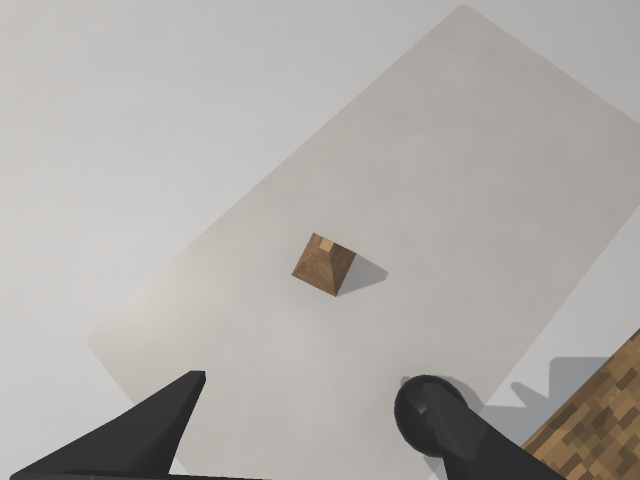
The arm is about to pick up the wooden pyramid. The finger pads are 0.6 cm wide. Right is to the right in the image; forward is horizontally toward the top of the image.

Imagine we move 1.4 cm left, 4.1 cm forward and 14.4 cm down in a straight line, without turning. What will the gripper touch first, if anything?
Nothing
